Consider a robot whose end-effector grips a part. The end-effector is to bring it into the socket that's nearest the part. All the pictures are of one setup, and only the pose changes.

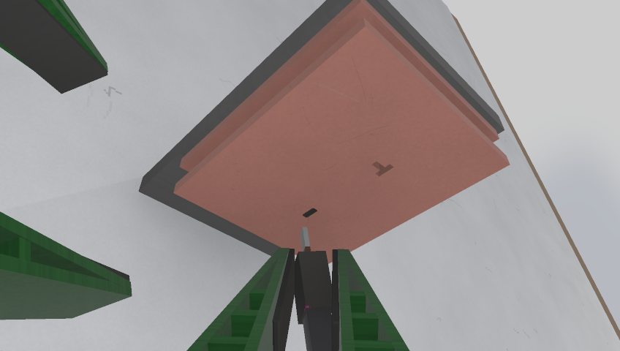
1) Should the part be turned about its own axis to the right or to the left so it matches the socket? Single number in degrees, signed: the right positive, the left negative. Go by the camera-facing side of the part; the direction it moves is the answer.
33.2
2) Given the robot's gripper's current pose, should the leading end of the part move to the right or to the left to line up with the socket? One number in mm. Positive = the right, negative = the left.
1.8
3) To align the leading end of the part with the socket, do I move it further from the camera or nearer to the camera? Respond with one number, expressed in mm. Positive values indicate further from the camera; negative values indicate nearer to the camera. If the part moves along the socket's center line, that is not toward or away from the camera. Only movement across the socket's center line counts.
-3.2
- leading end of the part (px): (303, 230)
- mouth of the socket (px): (309, 212)
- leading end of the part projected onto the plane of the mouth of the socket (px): (303, 219)

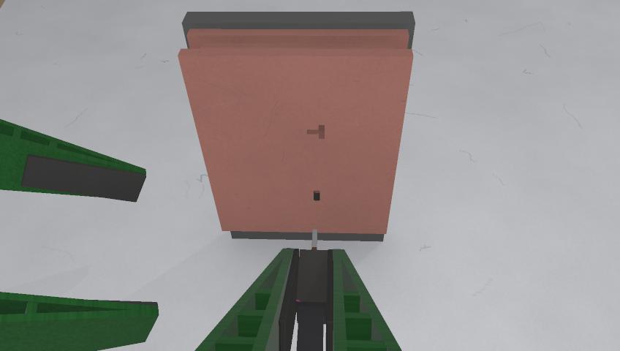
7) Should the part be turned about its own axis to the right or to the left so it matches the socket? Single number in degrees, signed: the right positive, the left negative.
-1.1
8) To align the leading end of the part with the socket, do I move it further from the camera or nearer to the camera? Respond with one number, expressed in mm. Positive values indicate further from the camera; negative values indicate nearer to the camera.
1.2
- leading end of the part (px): (314, 233)
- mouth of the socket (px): (316, 195)
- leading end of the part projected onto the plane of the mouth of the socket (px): (316, 192)

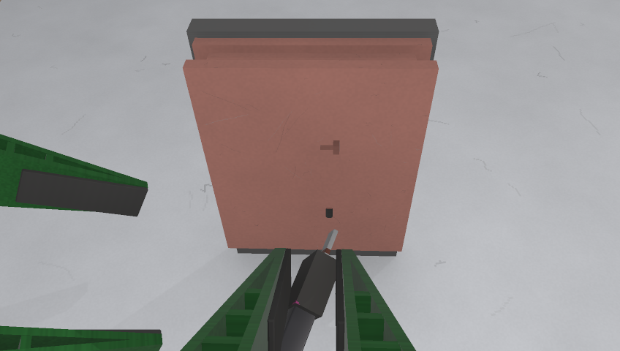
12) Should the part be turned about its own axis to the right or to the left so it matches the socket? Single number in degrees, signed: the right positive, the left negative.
-26.1
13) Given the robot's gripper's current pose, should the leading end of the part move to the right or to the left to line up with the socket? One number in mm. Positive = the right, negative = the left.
-1.2
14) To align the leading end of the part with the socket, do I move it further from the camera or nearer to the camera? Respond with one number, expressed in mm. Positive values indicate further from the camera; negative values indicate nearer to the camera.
0.4
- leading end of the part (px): (333, 232)
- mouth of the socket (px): (329, 212)
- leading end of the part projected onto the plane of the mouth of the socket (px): (333, 211)

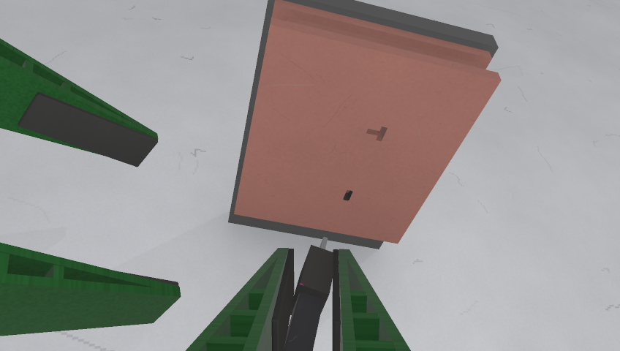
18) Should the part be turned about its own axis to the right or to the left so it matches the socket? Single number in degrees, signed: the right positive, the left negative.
-0.9
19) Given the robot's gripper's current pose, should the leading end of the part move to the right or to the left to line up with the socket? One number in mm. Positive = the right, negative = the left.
6.8
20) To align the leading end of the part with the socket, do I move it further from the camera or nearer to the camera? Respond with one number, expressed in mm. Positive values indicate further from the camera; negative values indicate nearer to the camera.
-3.9
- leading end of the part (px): (323, 242)
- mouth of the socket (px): (347, 195)
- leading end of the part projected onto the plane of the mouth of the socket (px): (324, 204)

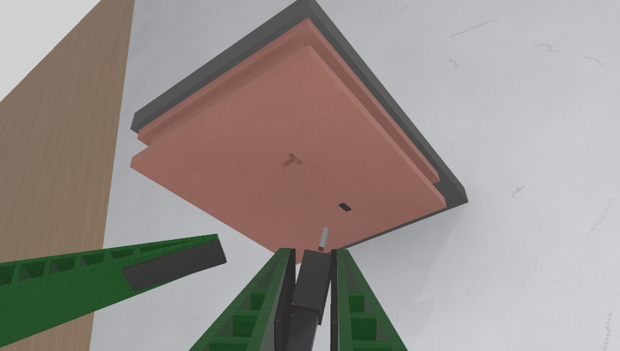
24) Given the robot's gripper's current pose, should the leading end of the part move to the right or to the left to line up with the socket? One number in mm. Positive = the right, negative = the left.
5.7
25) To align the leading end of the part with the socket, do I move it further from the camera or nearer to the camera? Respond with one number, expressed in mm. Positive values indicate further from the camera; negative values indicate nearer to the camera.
-1.5
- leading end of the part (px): (325, 230)
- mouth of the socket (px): (344, 207)
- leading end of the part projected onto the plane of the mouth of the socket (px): (324, 211)
